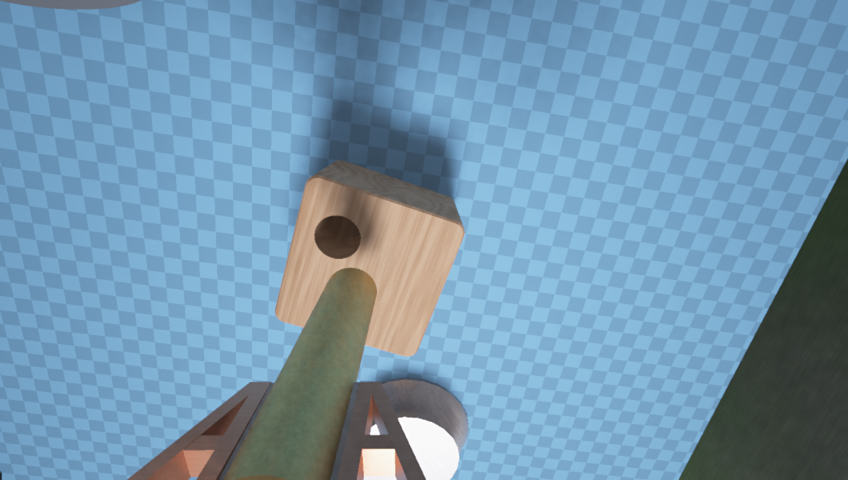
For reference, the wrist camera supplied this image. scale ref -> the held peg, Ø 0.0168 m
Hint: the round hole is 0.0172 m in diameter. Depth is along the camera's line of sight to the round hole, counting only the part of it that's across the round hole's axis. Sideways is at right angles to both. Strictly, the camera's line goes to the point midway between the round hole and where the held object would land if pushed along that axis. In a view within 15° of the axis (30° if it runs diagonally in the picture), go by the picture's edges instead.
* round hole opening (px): (337, 237)
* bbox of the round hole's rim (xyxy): [314, 215, 360, 259]
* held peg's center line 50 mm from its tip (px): (312, 395)
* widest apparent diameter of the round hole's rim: 47 px
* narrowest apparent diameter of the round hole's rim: 43 px
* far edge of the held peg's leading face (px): (345, 302)
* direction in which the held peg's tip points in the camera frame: [-0.01, -0.34, 0.94]
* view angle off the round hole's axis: 23°
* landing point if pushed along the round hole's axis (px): (360, 267)
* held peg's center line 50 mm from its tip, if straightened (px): (312, 395)
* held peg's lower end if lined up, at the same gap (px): (326, 254)
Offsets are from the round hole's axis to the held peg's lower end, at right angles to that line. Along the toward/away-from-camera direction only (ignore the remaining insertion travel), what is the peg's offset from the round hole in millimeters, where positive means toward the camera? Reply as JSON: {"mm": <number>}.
{"mm": -7.1}
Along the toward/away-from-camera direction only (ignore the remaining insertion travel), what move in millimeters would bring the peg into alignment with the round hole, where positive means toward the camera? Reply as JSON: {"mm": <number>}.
{"mm": 7.1}
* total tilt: 0°
